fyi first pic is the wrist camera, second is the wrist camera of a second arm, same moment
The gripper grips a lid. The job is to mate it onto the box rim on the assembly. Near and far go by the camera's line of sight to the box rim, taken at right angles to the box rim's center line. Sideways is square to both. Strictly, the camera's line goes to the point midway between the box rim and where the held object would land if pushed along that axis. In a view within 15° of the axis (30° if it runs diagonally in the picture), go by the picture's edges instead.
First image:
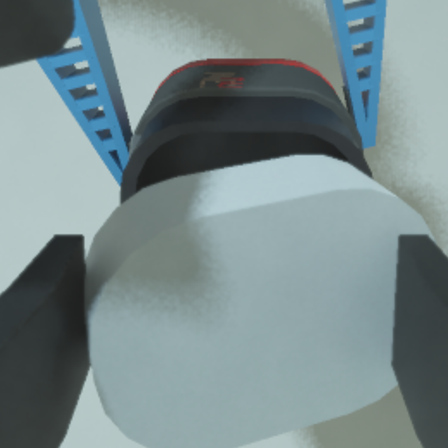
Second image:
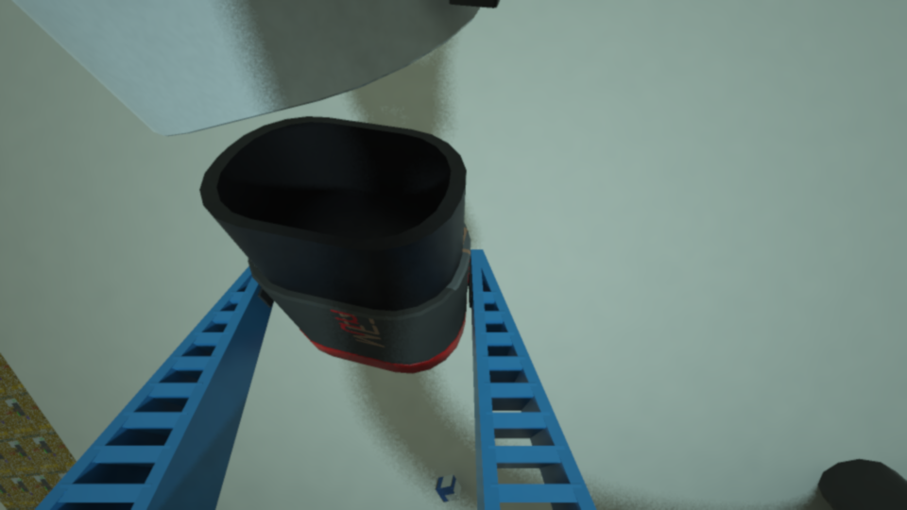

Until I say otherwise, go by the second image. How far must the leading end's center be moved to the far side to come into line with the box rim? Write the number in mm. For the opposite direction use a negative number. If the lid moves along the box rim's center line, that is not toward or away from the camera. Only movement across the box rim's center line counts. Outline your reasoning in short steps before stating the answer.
The second image: leading end at [312, 52], box rim at [336, 171]
The first image: leading end at [245, 269], box rim at [247, 204]
Let g be the gap along the axis, d the offset away from the second image's camera, and s the offset to the right in the second image
s ≈ 2.7 mm
In the second image it looks 18.2 mm out along the axis: 0.8 g + 0.6 d - 0.01 s = 18.2
In the first image it looks -0.6 mm across the axis (right is positive): 0.57 d - 0.82 s = -0.6
Solving: g = 20.7 mm, d = 2.8 mm
Answer: -2.8
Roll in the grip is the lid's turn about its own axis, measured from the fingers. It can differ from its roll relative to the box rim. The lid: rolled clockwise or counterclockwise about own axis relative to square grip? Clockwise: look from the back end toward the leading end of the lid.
counterclockwise
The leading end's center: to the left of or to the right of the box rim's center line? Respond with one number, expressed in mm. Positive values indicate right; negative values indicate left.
2.7
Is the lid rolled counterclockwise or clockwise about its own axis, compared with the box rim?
counterclockwise
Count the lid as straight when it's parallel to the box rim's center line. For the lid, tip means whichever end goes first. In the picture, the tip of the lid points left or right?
right
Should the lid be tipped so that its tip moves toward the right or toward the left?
Its tip should move toward the left.
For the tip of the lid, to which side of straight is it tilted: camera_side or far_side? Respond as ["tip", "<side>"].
["tip", "camera_side"]
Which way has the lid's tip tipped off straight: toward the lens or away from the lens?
Toward the lens, by 10°.
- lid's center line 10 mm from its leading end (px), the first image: [263, 296]
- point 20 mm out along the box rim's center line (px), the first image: [248, 247]
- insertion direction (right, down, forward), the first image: [0.00, -0.21, 0.98]
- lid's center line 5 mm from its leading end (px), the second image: [291, 15]
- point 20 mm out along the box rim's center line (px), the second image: [299, 68]
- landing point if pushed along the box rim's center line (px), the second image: [346, 160]
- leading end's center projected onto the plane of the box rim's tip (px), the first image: [244, 220]
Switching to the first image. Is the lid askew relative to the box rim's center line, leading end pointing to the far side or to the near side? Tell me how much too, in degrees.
1° to the far side
